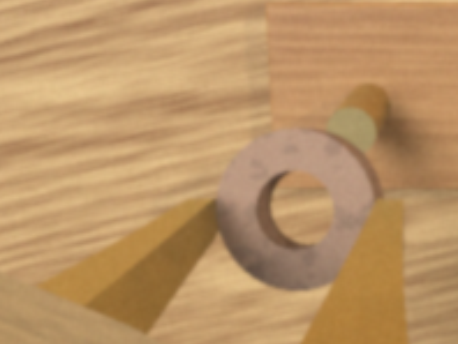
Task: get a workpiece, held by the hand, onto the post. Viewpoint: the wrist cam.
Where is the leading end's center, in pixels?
[308, 206]
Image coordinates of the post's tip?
[351, 131]
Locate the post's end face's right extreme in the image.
[375, 131]
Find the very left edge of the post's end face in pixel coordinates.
[326, 131]
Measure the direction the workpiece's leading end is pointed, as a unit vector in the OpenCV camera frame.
[0.12, -0.05, 0.99]
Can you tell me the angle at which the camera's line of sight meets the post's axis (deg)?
16°
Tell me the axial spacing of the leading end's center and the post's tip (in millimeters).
40.3 mm
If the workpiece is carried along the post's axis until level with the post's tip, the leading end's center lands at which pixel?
[350, 137]
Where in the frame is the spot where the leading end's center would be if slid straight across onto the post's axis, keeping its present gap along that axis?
[308, 198]
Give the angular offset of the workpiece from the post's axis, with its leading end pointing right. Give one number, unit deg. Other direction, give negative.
5
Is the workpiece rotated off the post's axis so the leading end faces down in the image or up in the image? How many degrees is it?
down, 12°
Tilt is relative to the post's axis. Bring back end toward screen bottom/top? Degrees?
Toward screen bottom, 12°
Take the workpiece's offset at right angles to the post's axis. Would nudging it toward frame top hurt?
No
